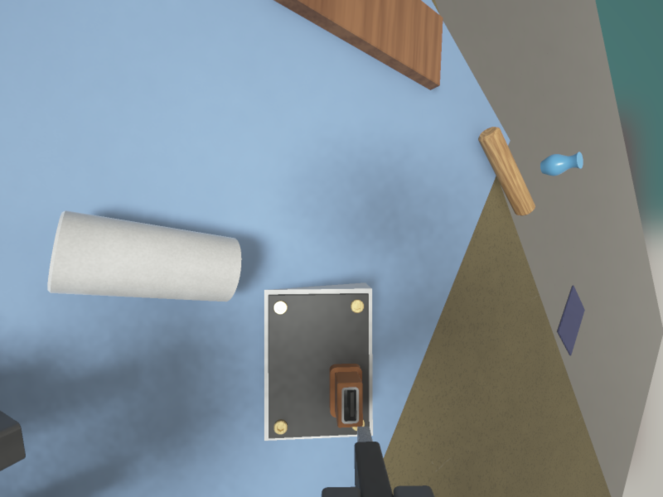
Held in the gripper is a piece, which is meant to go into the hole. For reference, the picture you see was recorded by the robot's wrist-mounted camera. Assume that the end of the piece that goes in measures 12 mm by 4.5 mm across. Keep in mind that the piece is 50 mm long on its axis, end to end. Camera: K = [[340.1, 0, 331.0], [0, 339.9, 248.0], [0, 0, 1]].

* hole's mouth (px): [350, 405]
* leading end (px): [363, 442]
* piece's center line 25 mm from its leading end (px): [372, 491]
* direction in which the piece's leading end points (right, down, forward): [0.00, 0.02, 1.00]
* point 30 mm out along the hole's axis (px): [362, 448]

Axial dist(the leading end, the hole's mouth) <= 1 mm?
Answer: no
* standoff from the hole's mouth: 13.5 mm
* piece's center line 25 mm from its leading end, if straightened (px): [378, 491]
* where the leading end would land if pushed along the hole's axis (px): [357, 424]

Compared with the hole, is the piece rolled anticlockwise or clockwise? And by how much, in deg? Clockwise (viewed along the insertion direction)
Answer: anticlockwise, 1°

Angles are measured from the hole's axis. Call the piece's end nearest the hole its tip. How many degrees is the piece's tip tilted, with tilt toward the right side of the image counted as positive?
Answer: 4°

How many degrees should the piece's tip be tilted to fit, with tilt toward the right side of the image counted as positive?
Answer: -4°

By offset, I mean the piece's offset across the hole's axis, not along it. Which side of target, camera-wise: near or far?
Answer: Far.

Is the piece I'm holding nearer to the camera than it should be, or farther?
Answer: It's farther than it should be.

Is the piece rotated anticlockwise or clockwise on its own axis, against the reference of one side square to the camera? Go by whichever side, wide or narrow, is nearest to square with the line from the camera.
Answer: clockwise
